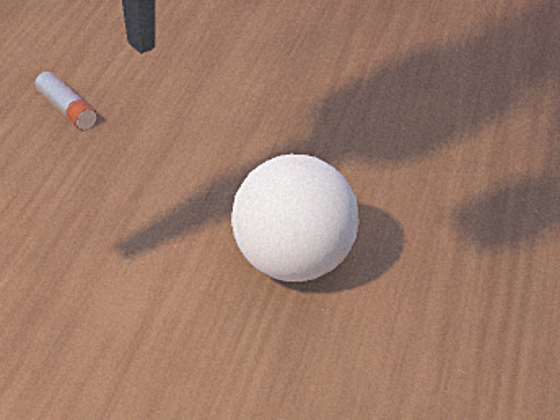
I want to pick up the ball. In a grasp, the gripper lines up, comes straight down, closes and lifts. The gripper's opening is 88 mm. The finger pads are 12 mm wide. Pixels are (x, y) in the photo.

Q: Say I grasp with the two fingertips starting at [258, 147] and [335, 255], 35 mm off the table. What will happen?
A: It's held firmly, and lifts cleanly.
